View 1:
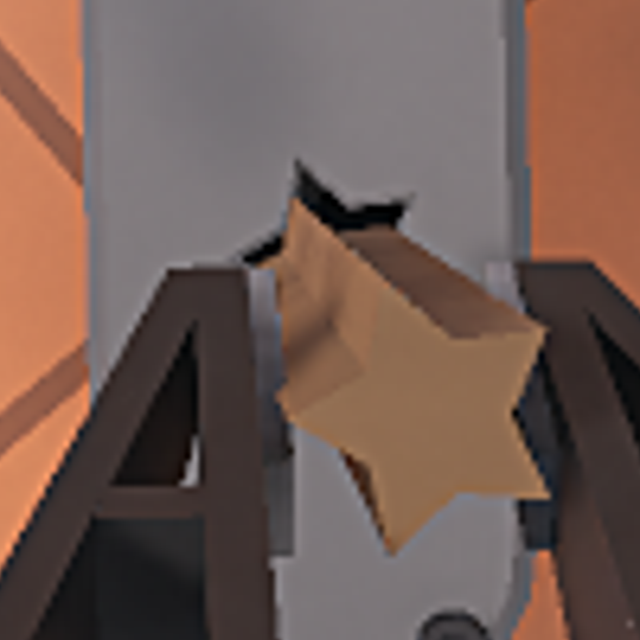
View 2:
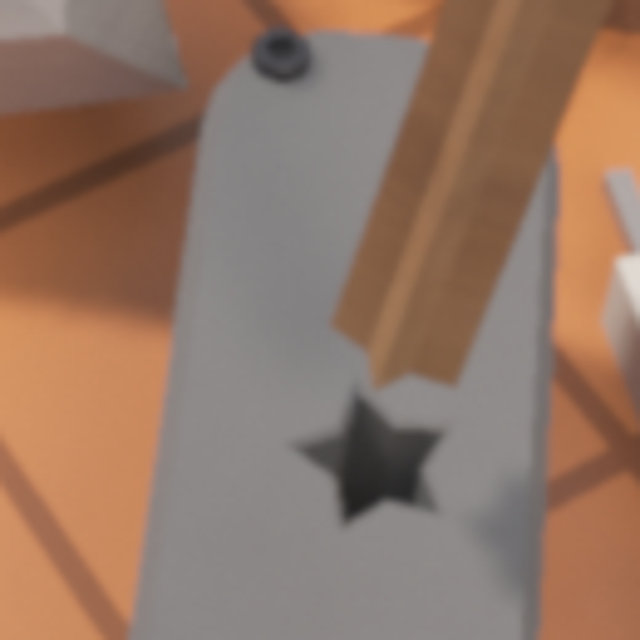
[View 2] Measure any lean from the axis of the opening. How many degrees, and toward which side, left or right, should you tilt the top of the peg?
6 degrees, left
